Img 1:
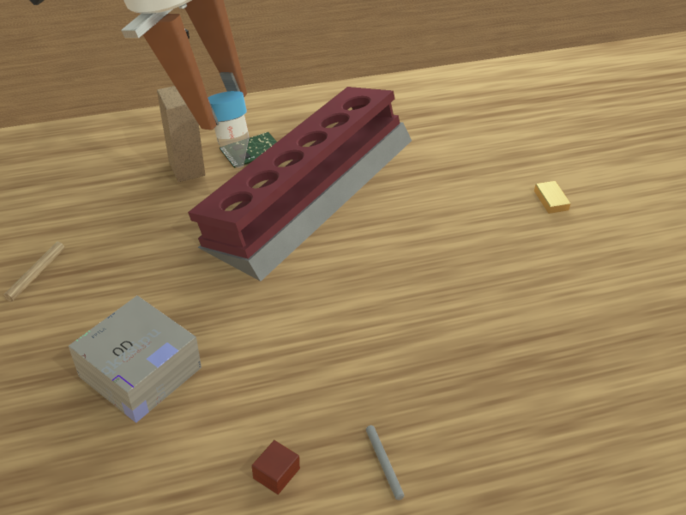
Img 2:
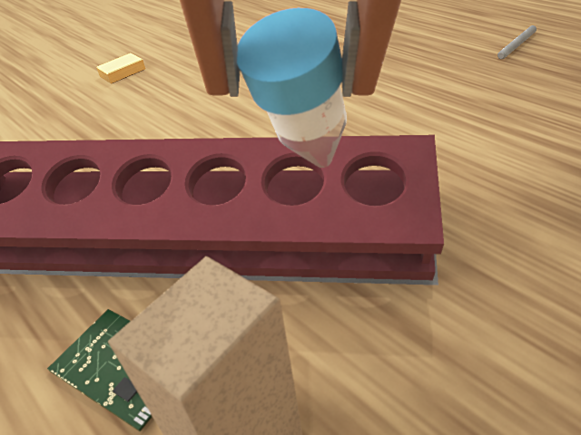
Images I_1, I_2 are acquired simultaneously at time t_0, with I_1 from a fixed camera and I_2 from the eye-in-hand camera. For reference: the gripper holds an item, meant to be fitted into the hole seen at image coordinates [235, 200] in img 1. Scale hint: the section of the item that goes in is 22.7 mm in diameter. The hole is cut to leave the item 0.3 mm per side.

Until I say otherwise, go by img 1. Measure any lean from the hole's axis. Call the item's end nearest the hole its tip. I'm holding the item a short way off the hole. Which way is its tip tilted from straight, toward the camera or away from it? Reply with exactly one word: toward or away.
toward

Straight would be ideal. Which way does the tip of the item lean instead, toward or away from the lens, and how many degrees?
Toward the lens, 5.5°

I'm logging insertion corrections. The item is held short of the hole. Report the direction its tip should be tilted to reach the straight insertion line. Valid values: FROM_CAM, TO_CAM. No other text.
FROM_CAM

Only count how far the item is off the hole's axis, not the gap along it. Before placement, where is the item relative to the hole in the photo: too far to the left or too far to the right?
It's too far to the right.

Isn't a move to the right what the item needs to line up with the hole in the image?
No

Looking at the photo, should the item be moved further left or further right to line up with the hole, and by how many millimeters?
Further left, 11 mm

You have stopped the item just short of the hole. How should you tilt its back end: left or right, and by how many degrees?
Left, 5.3°

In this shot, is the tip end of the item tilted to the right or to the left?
It's tilted to the left.

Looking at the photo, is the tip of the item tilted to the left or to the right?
To the left.

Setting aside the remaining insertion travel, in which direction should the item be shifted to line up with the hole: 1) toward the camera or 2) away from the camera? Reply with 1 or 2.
1

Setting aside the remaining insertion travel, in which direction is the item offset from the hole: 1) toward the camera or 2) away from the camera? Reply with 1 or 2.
2

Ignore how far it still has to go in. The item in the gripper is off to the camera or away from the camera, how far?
Away from the camera, 15 mm.
